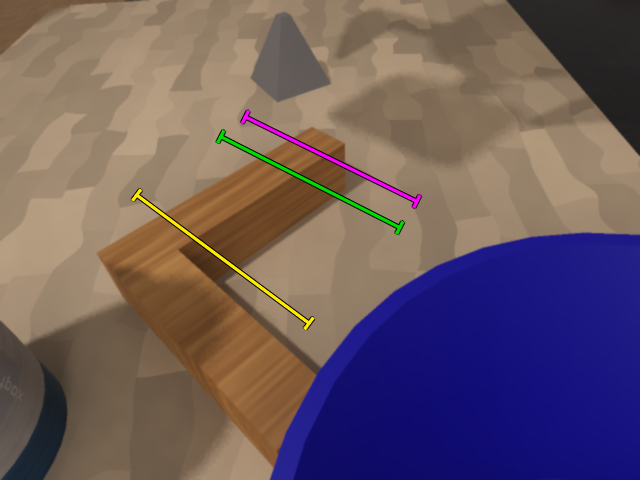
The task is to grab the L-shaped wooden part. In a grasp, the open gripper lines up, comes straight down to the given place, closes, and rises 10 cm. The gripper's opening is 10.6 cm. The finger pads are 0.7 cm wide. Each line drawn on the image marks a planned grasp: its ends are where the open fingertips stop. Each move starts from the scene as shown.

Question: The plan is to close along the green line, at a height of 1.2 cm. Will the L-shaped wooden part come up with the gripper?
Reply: Yes

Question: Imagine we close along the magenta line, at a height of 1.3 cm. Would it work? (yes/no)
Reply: yes
